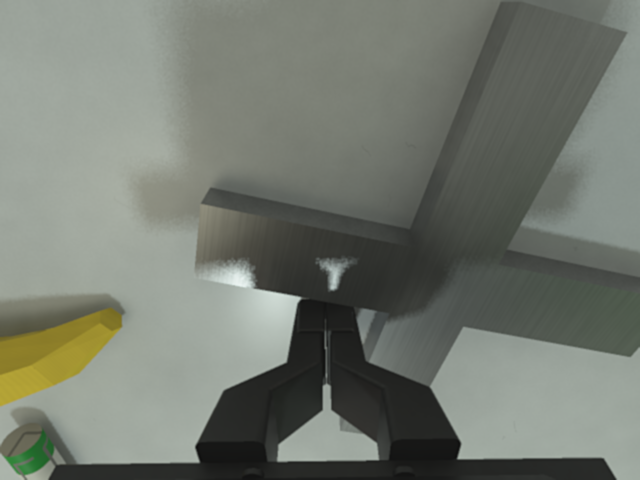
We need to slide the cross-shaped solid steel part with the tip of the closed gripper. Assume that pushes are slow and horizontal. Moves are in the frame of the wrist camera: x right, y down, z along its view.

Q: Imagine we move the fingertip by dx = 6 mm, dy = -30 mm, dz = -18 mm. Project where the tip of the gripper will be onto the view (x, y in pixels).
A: [346, 244]

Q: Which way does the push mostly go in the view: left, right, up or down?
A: up

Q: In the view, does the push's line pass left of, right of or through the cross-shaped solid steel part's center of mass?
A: Left of it

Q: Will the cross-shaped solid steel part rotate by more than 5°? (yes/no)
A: yes

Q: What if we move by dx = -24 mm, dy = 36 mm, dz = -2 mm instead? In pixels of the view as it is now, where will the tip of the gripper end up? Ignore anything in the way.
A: [257, 427]
